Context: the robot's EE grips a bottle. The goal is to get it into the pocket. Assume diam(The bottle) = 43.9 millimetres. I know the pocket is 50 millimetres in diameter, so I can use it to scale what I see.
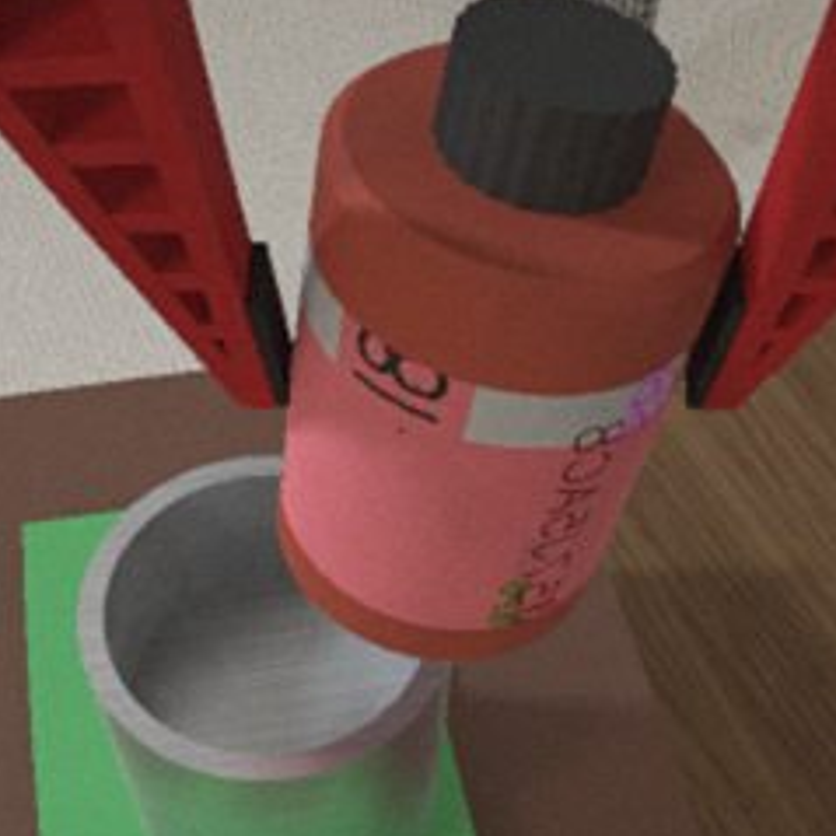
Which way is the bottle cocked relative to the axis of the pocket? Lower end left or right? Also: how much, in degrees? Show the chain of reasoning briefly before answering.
Lower end at (435, 530)
50 mm back along its center line: (509, 259)
If it were straight, that would be at (464, 258)
The difference has a component of 45.7 px right
At about 9.23 px/mm, that's 45.7 / 9.23 = 5.0 mm
Its top leans asin(5.0 / 50) = 6° that way, so its lower end points left
Answer: 6 degrees left
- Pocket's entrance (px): (266, 605)
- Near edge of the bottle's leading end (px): (441, 655)
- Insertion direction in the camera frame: [-0.08, 0.63, 0.77]
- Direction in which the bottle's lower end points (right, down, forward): [-0.18, 0.63, 0.75]
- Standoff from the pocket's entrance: 21.1 mm
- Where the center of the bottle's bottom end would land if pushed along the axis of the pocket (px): (427, 611)
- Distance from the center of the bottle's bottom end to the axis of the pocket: 24.4 mm
